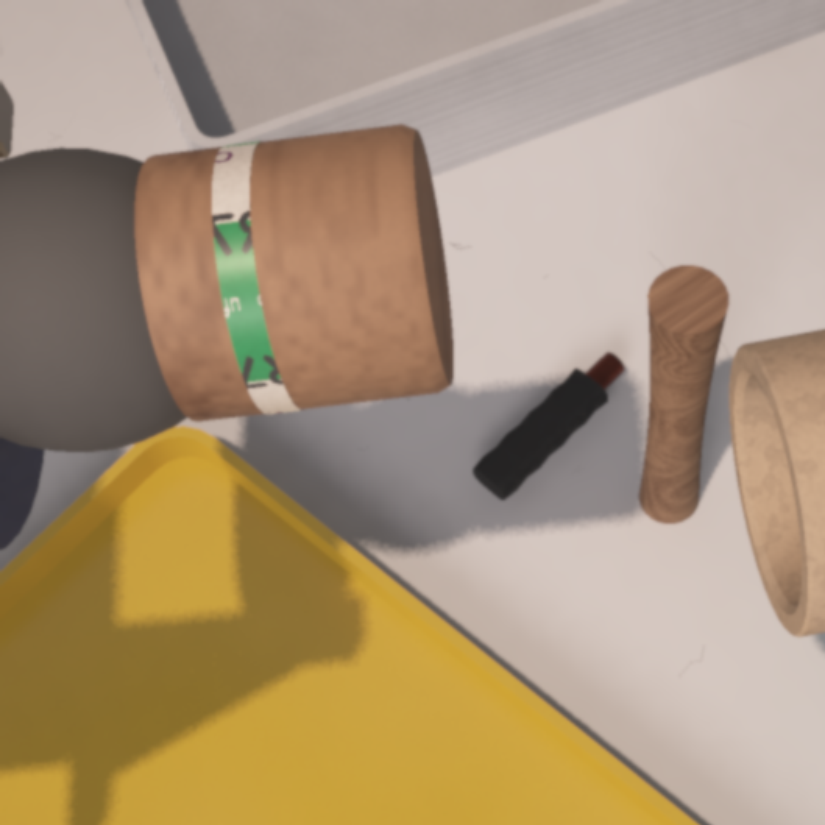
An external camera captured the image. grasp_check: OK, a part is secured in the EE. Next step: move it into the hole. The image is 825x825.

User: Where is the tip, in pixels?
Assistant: [434, 259]
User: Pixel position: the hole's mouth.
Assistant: [765, 492]
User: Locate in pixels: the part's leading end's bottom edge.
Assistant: [450, 384]
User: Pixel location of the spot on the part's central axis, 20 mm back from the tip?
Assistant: [266, 279]
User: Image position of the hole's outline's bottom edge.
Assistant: [785, 606]
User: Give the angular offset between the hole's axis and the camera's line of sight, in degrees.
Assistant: 79
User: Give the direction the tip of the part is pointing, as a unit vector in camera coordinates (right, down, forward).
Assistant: [0.99, -0.11, -0.03]
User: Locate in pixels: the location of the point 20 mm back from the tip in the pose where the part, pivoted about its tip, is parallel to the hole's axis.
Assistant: [265, 289]
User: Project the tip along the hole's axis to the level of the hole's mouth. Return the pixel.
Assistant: [746, 203]
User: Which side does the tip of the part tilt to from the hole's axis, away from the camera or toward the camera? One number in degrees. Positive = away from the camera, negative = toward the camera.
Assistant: -5
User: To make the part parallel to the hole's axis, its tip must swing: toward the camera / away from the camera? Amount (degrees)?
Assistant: 5° away
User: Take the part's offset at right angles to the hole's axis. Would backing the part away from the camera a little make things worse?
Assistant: No
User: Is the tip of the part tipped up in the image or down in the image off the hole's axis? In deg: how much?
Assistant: 4° down
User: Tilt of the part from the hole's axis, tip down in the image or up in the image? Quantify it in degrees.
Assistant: 4° down
